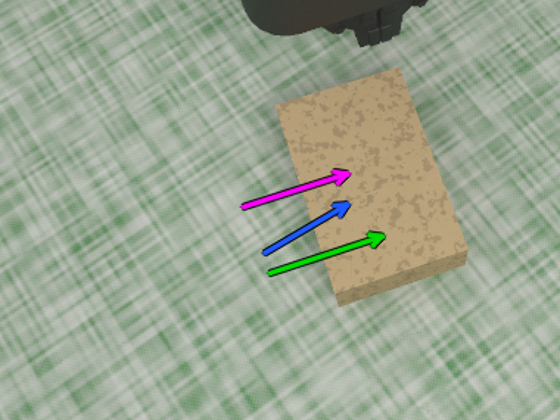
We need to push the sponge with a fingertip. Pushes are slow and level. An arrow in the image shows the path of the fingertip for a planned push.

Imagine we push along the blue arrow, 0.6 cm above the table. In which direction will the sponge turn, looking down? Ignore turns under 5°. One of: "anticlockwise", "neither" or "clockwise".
neither
